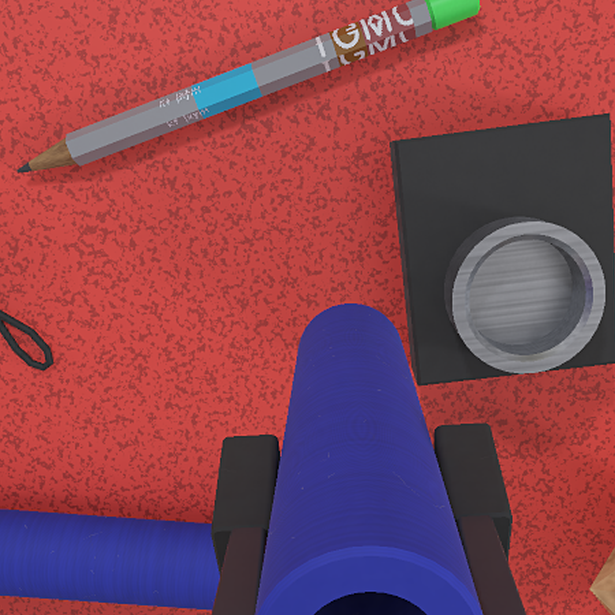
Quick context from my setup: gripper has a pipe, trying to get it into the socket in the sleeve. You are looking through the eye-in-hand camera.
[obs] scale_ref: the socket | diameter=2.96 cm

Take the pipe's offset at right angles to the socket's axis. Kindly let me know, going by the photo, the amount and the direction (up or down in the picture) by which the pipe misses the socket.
Down, 13.6 mm

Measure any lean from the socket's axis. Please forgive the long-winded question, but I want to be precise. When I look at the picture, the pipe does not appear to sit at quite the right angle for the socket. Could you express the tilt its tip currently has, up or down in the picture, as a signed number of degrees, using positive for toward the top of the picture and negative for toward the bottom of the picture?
+2°

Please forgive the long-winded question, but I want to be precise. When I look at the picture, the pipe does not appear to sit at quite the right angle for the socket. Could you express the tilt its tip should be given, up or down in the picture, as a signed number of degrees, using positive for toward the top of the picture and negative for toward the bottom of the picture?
-2°

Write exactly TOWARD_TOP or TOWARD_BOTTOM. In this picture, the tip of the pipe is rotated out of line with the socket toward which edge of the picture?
TOWARD_TOP

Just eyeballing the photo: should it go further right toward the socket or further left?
It should go further right.

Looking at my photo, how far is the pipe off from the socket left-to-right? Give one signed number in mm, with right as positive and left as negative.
-44.9 mm

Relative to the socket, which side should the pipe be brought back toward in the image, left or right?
Right
